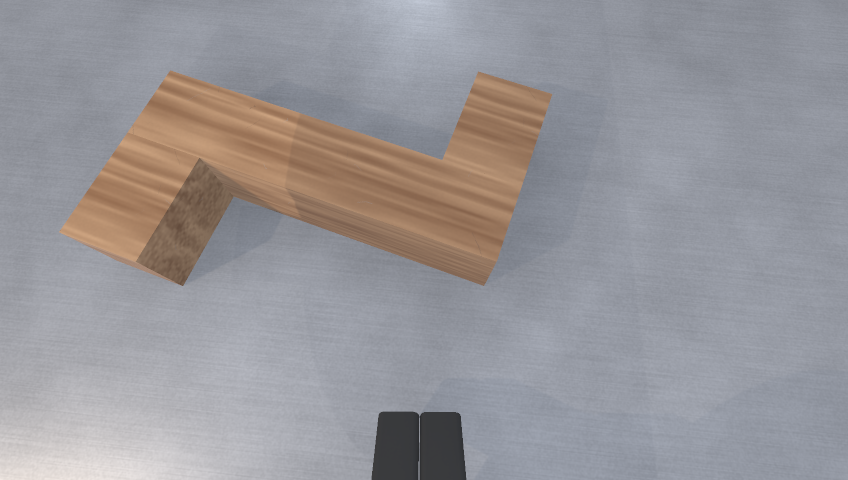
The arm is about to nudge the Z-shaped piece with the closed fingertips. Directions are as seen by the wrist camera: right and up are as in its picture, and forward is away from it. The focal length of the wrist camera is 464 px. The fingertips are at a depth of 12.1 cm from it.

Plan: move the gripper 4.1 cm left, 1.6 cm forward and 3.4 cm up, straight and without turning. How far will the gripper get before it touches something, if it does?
All the way

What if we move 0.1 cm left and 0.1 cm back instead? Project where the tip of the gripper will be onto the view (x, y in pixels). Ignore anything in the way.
(415, 426)

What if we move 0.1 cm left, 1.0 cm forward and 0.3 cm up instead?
(418, 400)

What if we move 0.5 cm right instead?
(438, 425)
